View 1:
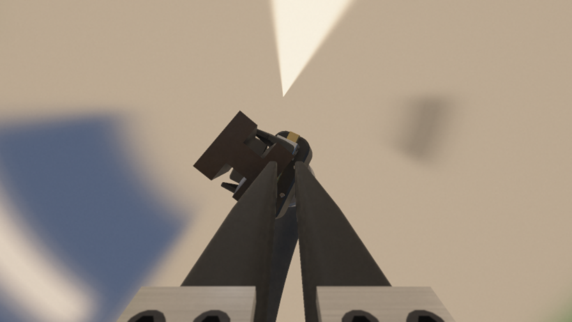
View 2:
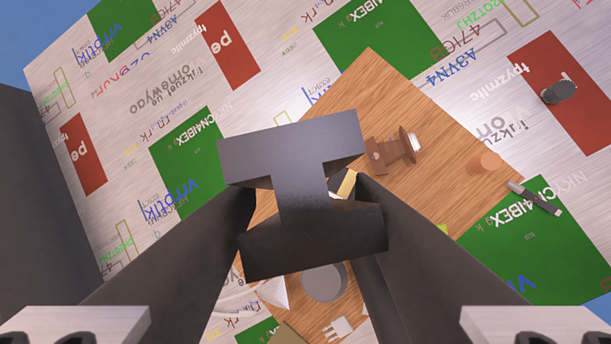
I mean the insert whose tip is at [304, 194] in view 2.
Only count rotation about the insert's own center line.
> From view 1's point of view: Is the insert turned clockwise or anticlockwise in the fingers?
clockwise
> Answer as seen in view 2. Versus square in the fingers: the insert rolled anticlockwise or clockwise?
anticlockwise
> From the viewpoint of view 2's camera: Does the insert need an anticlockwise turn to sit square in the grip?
no
